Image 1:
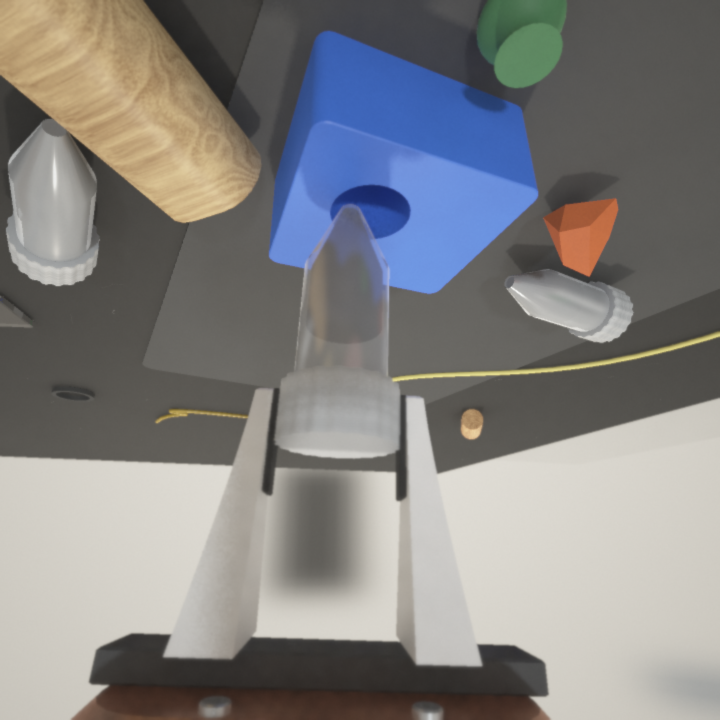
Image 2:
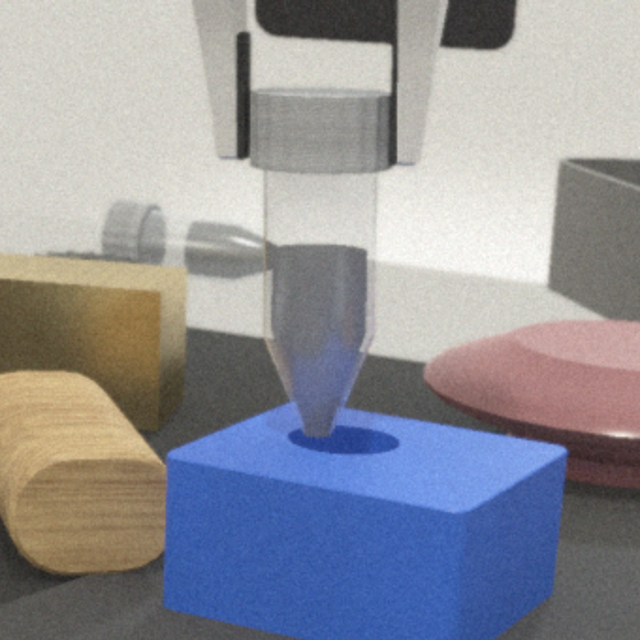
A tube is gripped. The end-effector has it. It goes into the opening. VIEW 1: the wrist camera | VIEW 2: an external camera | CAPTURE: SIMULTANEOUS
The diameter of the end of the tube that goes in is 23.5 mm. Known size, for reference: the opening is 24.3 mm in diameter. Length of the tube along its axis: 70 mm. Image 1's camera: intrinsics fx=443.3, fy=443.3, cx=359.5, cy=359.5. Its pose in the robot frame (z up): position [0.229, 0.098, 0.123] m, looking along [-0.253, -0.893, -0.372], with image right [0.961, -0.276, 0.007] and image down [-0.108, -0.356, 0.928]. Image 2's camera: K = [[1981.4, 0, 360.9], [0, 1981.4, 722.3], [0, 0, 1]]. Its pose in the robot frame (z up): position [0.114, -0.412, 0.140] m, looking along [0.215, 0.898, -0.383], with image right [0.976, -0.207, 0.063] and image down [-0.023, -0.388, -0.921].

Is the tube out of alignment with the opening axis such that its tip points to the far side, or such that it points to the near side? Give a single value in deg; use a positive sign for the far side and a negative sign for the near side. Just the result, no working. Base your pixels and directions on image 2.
-1
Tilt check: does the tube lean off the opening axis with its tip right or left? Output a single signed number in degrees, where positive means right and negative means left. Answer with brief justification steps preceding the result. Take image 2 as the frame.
Tip at [317, 434]
50 mm back along its center line: [320, 194]
If it were straight, that would be at [330, 195]
The difference has a component of 10.2 px left
At about 4.87 px/mm, that's 10.2 / 4.87 = 2.1 mm
Its tail end leans asin(2.1 / 50) = 2° that way, so its tip points right
=> 2
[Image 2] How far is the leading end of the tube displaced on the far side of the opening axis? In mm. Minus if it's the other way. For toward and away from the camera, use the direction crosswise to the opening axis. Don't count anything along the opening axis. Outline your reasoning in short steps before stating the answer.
Image 2: tip at [317, 434], opening at [344, 439]
Image 1: tip at [350, 211], opening at [370, 214]
Let g be the gap along the axis, d the offset away from image 2's camera, and s the offset to the right in image 2
s ≈ -5.8 mm
In image 2 it looks 0.8 mm out along the axis: 0.97 g + 0.25 d = 0.8
In image 1 it looks -1.1 mm out along the axis: 0.77 g - 0.64 d - 0.02 s = -1.1
Solving: g = 0.3 mm, d = 2.2 mm
=> 2.2
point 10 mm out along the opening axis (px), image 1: [370, 241]
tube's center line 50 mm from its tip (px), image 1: [341, 367]
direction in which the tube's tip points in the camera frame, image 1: [0.04, -0.92, 0.39]
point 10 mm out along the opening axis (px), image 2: [346, 393]
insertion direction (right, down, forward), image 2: [-0.06, 0.92, 0.38]
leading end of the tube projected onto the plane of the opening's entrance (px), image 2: [317, 435]
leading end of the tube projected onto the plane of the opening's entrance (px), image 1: [350, 210]
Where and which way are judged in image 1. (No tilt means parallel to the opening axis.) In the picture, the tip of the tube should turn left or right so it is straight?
left
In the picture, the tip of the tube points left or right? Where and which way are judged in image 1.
right
